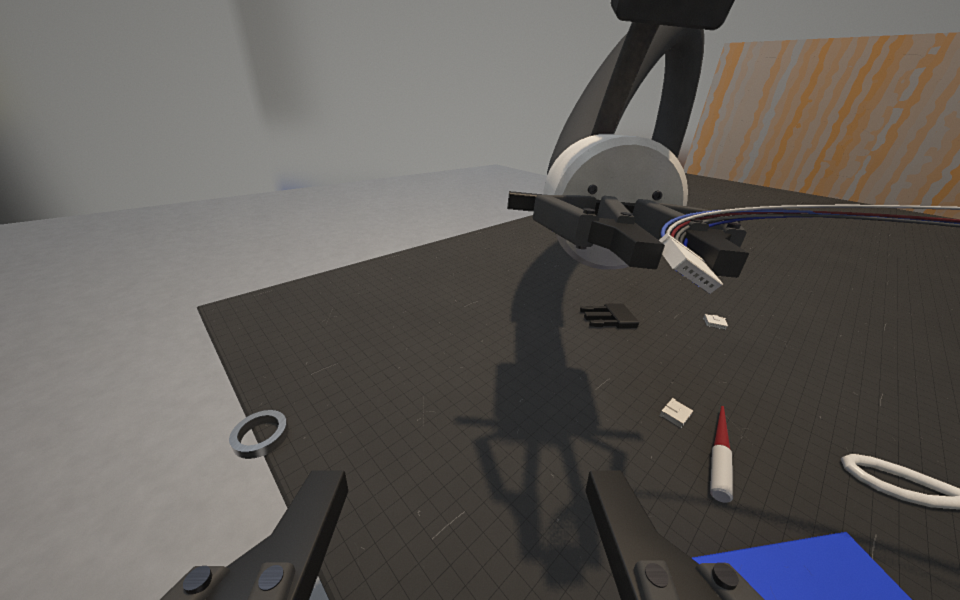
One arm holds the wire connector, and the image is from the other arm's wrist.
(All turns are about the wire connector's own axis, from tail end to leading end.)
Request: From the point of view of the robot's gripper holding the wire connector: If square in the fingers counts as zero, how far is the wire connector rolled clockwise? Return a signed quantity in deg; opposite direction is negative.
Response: -28

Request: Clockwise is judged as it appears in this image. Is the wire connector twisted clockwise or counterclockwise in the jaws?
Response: Clockwise

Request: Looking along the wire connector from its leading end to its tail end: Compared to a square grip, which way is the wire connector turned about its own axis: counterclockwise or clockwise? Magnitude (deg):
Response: 28° clockwise

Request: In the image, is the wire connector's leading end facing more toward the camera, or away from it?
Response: Toward

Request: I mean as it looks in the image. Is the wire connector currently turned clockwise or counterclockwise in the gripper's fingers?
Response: Clockwise
